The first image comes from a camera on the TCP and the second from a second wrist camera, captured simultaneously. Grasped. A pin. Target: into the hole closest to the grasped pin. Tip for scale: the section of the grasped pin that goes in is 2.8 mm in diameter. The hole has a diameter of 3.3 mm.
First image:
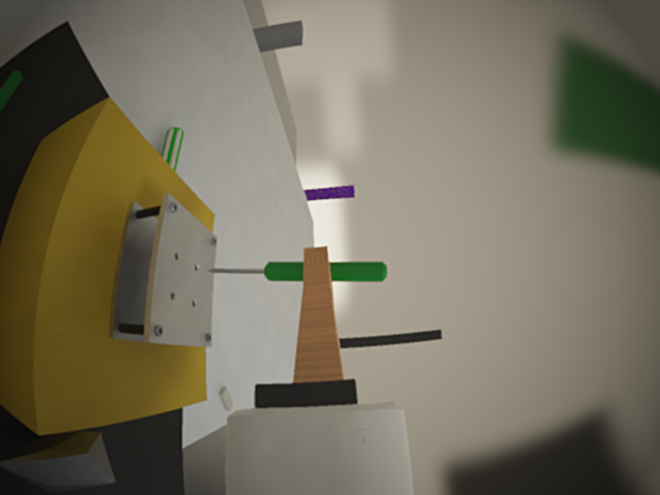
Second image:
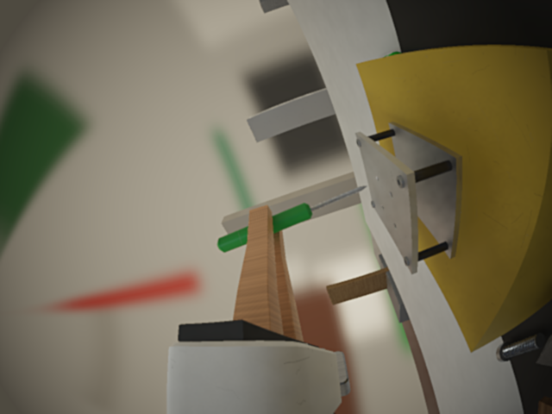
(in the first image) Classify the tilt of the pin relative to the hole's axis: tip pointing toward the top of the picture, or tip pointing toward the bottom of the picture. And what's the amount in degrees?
Up, 4°
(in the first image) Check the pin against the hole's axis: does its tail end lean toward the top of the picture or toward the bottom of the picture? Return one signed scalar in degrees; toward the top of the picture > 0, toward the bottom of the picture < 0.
-4
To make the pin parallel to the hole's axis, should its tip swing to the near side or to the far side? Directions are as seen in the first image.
Near side
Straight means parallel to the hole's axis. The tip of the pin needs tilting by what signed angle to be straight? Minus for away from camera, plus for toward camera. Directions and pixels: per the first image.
+3°
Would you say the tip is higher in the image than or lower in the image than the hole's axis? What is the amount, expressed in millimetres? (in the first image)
Lower, 2 mm
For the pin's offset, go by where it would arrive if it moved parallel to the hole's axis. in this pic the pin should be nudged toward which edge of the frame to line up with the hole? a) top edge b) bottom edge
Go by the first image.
a
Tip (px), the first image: (206, 270)
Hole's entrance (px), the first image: (196, 267)
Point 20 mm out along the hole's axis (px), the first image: (227, 265)
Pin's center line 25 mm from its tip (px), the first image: (247, 271)
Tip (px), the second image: (367, 185)
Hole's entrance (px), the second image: (377, 178)
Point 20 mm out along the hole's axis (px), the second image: (345, 189)
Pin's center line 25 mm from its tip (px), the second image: (327, 202)
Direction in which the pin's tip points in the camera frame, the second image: [0.91, -0.38, -0.19]
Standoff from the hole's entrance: 8 mm
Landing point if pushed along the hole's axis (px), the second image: (379, 182)
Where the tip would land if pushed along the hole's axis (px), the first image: (195, 271)
